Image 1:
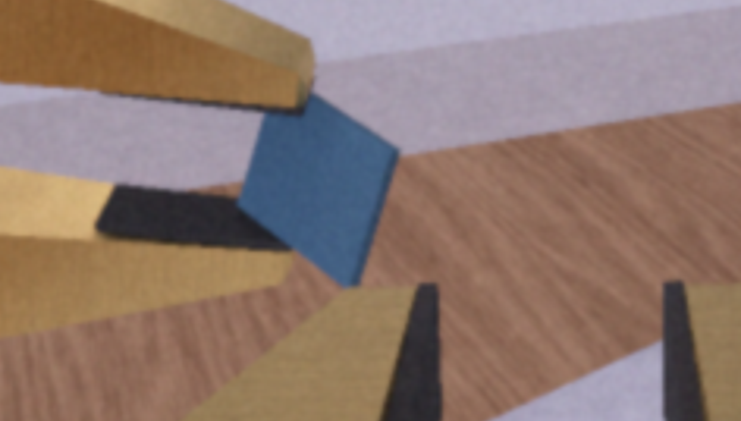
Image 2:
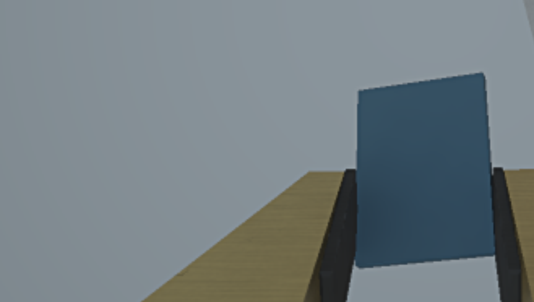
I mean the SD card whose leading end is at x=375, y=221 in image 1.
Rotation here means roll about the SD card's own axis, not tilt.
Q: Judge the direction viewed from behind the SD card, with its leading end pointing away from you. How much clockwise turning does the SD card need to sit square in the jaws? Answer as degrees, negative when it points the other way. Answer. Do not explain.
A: 15.2
